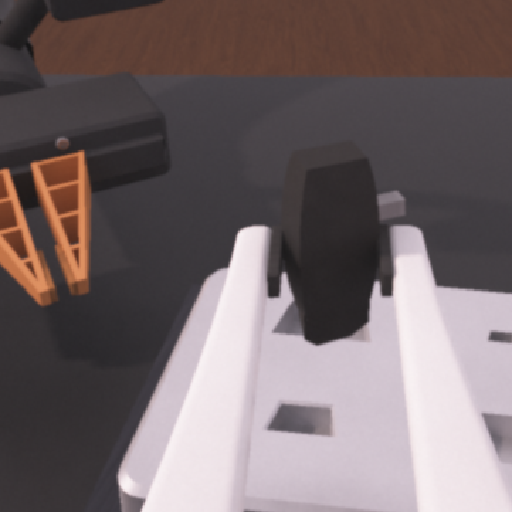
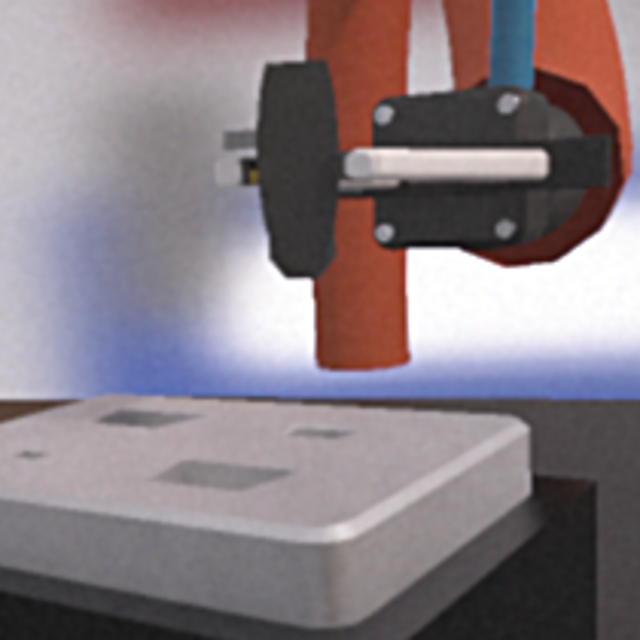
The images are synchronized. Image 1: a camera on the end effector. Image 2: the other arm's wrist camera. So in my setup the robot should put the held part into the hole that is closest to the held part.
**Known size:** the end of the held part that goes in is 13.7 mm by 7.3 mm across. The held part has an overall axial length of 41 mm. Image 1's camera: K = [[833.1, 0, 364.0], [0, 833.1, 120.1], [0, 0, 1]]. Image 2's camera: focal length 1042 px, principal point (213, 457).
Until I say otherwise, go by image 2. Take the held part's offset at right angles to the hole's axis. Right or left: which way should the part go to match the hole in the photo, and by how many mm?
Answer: Right, 2 mm

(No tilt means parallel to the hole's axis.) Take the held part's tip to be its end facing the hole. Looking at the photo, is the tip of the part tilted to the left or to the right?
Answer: To the left.

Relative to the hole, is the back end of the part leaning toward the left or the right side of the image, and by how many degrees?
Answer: Toward the right side, 2 degrees

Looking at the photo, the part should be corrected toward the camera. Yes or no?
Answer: Yes

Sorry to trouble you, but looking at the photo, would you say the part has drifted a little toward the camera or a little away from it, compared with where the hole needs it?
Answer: away

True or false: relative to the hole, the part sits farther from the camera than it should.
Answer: True
